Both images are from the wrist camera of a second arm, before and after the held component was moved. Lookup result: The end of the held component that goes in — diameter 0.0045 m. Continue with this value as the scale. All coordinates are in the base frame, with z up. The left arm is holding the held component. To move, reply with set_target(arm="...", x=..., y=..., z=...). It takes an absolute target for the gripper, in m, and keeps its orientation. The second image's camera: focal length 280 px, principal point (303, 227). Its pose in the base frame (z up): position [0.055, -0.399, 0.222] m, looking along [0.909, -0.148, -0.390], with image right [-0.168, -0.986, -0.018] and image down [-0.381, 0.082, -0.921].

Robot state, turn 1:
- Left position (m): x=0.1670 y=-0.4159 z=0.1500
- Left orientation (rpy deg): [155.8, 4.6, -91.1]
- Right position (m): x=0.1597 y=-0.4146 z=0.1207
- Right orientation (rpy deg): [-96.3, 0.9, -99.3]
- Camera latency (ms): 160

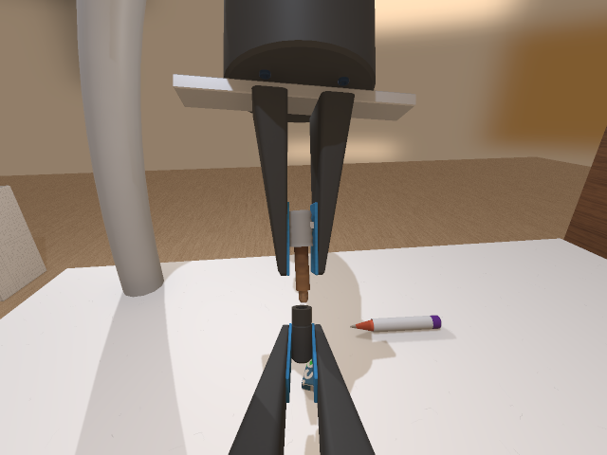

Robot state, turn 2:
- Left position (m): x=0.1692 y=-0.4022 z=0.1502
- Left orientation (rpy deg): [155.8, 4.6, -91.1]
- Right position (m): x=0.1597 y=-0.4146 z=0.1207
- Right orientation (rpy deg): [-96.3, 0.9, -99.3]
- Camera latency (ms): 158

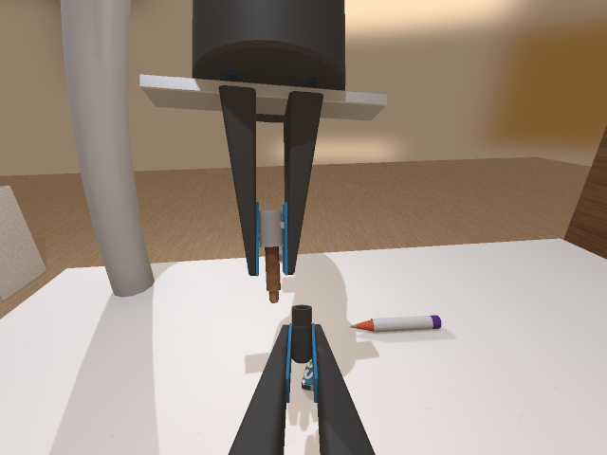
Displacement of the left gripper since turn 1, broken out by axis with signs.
x=0.0022 y=0.0137 z=0.0002
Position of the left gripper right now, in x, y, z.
x=0.1692 y=-0.4022 z=0.1502
